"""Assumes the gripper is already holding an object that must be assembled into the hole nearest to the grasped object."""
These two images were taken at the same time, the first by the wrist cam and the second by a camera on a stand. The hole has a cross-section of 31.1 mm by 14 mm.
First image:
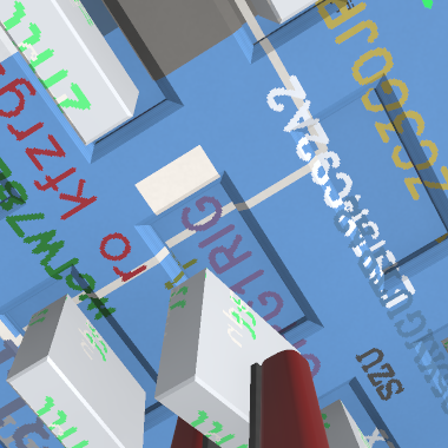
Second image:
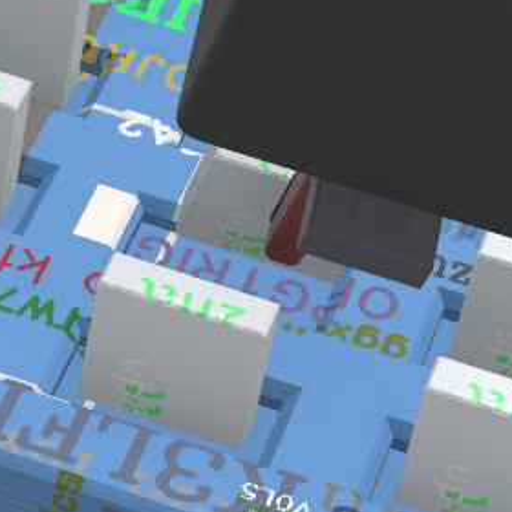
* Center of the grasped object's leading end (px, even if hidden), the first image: (238, 320)
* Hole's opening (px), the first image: (233, 278)
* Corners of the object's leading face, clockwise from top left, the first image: (175, 288), (206, 268), (296, 350), (266, 366)
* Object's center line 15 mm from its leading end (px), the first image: (235, 389)
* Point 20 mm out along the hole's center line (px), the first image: (244, 331)
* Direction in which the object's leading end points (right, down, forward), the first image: [0.01, -0.62, 0.79]
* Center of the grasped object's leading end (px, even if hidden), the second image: (258, 239)
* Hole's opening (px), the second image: (229, 261)
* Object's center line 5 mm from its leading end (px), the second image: (267, 223)
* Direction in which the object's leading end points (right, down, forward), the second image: [-0.17, 0.50, 0.85]
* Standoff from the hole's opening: 7.6 mm
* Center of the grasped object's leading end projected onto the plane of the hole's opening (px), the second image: (250, 277)
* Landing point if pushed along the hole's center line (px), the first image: (234, 301)
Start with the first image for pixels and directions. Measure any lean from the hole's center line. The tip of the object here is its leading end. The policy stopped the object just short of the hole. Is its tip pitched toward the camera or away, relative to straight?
Its tip is pitched toward the camera.
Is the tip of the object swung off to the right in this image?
Yes.
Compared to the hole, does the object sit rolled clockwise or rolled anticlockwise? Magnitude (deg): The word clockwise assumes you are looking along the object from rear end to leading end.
9 degrees anticlockwise
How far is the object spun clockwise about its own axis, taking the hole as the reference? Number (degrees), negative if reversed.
-9
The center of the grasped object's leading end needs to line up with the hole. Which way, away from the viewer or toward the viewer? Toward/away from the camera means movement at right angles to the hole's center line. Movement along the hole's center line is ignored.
Toward
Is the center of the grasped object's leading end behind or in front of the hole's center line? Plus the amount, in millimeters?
4.3 mm behind
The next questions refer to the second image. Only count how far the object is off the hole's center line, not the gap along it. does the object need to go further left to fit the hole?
yes
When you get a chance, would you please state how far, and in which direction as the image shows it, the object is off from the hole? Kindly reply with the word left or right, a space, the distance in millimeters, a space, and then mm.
right 3.5 mm
